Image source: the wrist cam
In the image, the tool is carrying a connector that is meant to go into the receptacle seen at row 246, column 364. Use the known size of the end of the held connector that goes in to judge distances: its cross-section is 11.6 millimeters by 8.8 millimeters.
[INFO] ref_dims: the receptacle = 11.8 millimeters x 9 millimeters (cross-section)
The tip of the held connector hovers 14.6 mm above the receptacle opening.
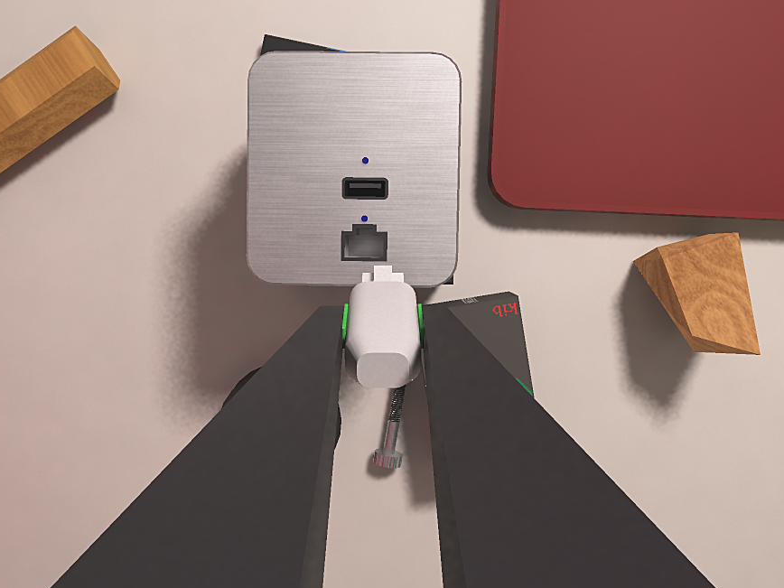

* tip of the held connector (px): (382, 283)
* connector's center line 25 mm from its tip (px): (382, 319)
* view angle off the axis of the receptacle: 3°
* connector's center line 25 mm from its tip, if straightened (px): (379, 288)
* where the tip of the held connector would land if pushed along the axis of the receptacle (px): (384, 280)

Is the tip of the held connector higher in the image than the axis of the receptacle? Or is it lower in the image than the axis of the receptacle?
lower

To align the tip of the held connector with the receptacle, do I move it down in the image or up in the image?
up

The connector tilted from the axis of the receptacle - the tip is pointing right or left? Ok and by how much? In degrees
2° left

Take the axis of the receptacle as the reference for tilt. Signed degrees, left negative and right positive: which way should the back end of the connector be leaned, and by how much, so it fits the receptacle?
-2°

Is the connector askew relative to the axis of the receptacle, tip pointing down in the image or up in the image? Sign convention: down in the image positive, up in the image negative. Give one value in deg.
-19

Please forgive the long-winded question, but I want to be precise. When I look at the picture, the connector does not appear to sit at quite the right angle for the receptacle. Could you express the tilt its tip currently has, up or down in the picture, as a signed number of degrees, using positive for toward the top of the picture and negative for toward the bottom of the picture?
+19°
